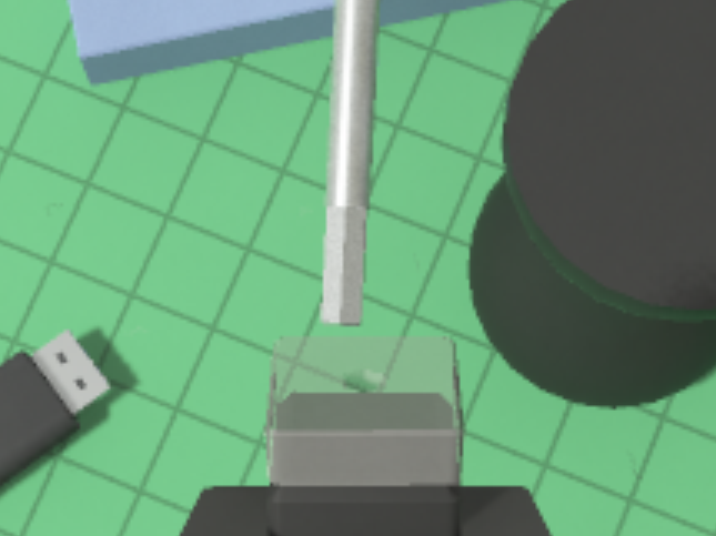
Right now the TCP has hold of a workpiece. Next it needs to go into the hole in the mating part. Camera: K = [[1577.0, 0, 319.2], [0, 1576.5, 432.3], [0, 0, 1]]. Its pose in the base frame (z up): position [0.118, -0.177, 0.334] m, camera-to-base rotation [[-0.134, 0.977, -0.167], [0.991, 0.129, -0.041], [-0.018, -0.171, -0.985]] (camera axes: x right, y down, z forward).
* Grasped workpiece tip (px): [341, 325]
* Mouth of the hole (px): [364, 380]
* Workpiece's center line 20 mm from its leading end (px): [353, 88]
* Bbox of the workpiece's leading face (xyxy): [321, 324, 361, 326]
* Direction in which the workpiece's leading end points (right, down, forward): [-0.05, 1.00, 0.08]
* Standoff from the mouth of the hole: 0.0103 m
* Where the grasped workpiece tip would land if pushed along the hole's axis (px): [342, 427]

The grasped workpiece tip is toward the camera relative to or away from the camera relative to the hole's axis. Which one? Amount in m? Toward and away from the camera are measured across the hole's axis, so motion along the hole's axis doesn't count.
Toward, 0.0083 m

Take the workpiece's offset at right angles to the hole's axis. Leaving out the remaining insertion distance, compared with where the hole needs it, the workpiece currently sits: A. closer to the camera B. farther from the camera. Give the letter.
A

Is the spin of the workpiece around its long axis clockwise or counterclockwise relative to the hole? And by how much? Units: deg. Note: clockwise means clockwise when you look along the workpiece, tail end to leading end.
Hard to tell from this view: somewhere between 14.0° clockwise and 22.0° counterclockwise. A closer look or another angle would help.

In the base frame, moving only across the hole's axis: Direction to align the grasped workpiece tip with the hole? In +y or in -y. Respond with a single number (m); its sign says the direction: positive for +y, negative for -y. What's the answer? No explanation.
0.0013

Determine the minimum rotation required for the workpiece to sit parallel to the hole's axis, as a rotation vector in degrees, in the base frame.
[-2, 28, 3]

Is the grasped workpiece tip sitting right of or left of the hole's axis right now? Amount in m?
Left, 0.0020 m

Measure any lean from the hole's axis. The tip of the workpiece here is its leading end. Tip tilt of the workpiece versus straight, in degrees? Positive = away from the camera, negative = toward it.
-27.5°

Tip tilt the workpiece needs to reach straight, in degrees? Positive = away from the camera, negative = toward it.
+27.5°

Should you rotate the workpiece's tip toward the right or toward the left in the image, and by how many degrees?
Toward the right, 3.3°

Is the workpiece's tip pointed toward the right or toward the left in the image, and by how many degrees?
Toward the left, 3.3°
